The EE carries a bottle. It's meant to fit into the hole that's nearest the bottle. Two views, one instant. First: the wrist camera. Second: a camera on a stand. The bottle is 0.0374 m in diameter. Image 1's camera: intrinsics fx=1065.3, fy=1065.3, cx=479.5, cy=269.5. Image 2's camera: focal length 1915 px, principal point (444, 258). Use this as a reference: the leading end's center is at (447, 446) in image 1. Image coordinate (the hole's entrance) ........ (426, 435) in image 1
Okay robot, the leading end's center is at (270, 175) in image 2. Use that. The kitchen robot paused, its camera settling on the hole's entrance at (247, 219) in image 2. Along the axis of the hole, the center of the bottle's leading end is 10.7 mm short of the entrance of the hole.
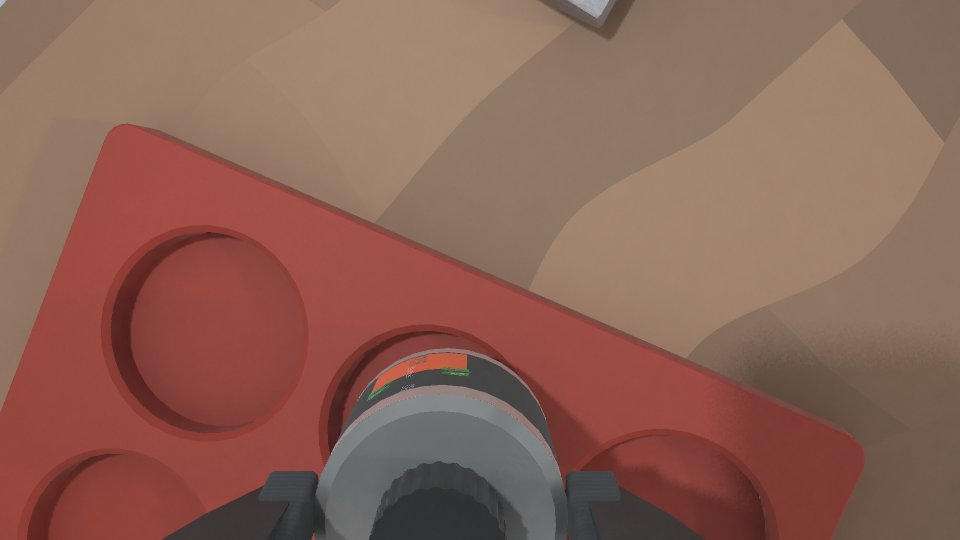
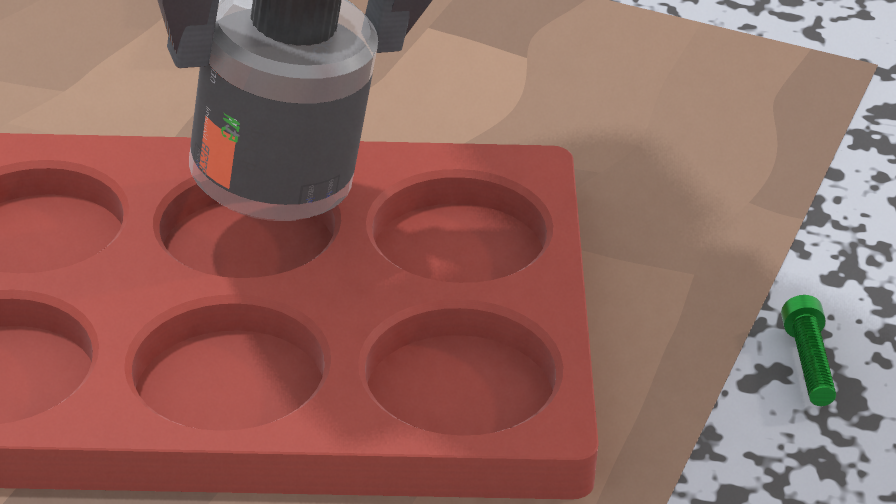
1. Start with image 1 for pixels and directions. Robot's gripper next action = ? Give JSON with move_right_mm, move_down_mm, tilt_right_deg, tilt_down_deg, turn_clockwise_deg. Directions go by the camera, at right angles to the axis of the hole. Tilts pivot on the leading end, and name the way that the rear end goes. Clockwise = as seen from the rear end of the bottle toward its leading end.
{"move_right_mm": -5.9, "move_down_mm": 0.2, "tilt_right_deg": -8, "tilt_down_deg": -4, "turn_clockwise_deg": 0}
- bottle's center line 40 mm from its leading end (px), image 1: (440, 520)
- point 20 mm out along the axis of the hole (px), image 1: (405, 457)
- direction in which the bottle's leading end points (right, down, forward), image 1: [0.00, -0.10, 0.99]
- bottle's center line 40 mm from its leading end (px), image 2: (292, 27)
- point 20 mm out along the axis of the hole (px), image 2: (244, 148)
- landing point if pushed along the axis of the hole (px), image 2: (271, 213)
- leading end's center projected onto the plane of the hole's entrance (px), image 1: (457, 435)
